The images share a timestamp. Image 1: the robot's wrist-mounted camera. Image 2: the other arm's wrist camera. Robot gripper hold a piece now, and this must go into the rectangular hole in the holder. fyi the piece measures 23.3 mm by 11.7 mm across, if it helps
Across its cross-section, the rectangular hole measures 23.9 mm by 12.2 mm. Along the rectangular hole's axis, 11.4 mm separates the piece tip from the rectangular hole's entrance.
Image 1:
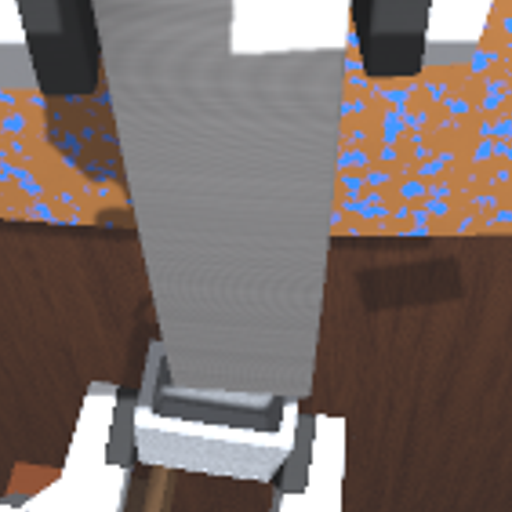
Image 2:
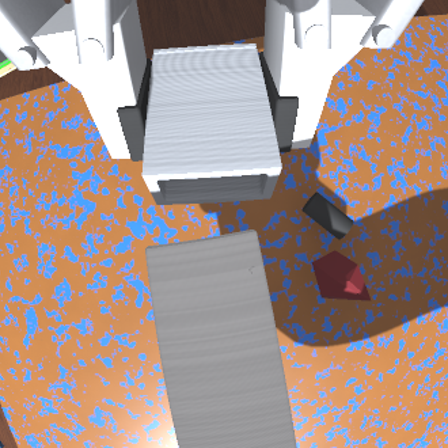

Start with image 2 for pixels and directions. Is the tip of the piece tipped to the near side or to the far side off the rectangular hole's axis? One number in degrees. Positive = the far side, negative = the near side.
-6
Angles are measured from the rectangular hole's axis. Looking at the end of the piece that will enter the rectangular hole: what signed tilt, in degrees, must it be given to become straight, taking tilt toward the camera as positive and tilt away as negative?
-6°
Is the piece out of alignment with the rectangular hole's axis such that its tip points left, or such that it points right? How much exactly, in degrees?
Left, 7 degrees
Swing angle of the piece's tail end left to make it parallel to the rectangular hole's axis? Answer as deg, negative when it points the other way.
7
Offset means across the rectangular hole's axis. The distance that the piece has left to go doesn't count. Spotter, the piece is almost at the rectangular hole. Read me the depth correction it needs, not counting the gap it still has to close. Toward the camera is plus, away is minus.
+3 mm
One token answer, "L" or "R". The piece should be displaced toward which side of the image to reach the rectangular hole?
R
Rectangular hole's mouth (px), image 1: (219, 394)
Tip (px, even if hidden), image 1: (244, 363)
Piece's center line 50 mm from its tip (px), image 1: (236, 197)
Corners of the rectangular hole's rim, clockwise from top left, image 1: (161, 353), (288, 372), (280, 434), (149, 414)
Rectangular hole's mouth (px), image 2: (213, 189)
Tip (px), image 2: (201, 241)
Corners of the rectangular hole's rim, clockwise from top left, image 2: (155, 180), (268, 173), (262, 195), (164, 201)
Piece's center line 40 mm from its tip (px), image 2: (231, 410)
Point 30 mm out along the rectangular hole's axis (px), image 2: (220, 325)
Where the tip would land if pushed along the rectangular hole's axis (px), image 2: (200, 195)
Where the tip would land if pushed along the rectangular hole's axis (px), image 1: (239, 381)
